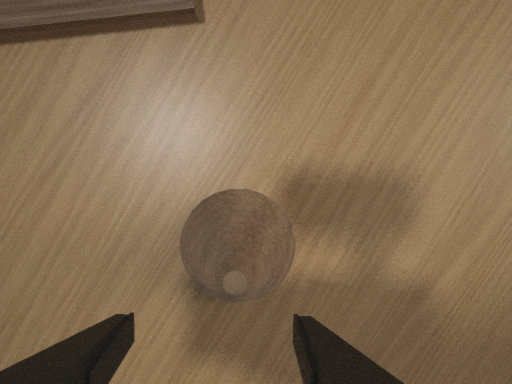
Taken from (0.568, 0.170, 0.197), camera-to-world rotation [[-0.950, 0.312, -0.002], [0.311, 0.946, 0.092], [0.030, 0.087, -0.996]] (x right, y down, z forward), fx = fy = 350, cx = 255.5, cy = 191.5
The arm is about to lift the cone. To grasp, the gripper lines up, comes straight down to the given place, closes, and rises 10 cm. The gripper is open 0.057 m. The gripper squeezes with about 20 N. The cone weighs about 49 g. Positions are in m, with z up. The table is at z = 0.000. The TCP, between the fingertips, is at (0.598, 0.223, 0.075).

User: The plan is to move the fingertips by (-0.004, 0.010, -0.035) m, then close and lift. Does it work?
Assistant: No.

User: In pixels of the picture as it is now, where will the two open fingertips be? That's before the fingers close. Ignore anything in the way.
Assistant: (175, 307) and (298, 309)
